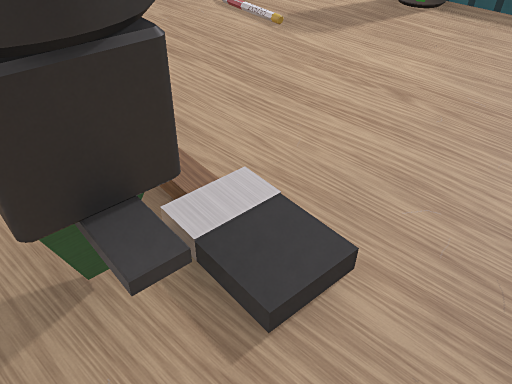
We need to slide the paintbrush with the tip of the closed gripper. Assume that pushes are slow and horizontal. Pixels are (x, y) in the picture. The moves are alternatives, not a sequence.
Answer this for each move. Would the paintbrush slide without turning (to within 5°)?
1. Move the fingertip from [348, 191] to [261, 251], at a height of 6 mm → No
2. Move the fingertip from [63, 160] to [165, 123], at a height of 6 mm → No
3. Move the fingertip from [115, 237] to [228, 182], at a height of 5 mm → No
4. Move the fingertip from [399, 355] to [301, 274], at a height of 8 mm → Yes
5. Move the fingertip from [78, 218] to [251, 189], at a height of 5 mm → No
